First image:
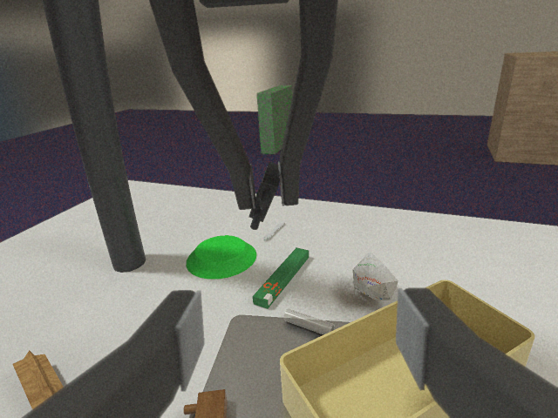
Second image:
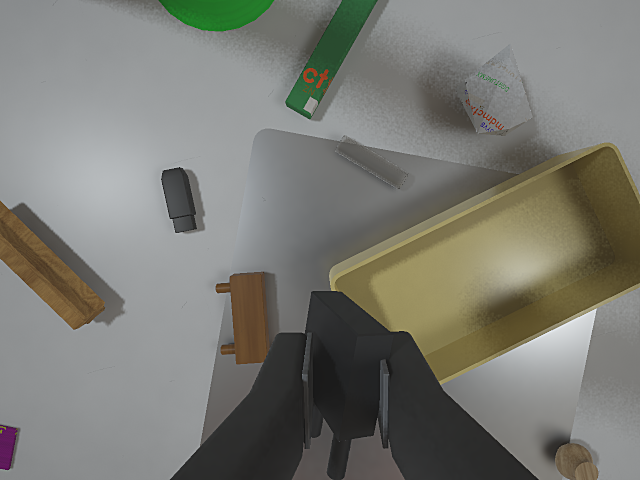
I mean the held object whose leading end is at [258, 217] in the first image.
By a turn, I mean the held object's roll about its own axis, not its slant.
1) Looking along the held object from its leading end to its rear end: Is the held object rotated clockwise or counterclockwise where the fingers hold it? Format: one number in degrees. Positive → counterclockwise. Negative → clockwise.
-24

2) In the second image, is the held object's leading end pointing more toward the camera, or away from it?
away
